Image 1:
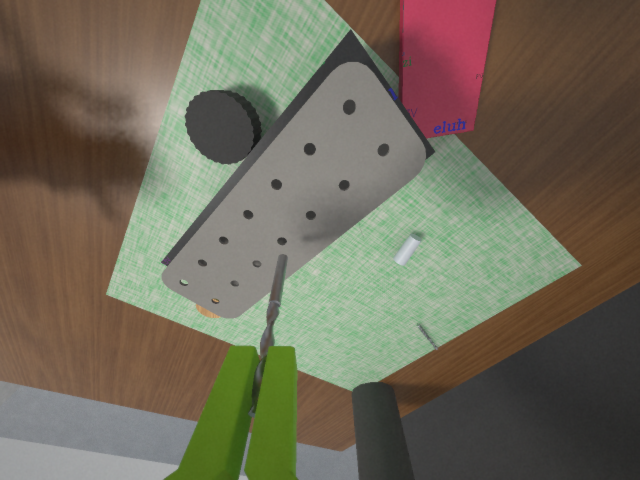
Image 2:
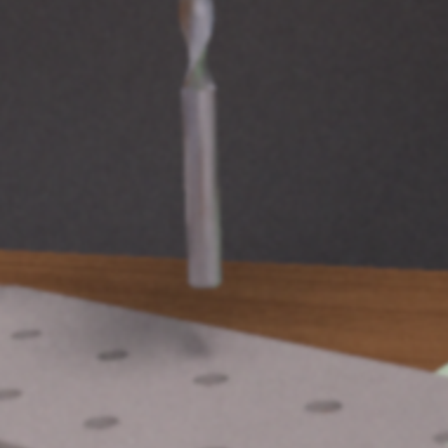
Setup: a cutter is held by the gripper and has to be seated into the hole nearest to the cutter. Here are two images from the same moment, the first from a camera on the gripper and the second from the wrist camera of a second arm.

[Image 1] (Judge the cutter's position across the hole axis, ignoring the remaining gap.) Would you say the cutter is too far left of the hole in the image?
No
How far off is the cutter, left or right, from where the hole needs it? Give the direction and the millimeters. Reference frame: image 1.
2.4 mm right
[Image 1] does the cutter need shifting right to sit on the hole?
no
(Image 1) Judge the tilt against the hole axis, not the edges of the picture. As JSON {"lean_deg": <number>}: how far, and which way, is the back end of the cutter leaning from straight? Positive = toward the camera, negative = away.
{"lean_deg": -1.7}
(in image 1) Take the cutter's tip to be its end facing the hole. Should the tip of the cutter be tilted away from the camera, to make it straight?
Yes
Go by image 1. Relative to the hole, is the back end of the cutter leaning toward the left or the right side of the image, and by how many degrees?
Toward the right side, 2.1 degrees
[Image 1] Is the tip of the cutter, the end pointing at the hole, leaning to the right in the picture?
No
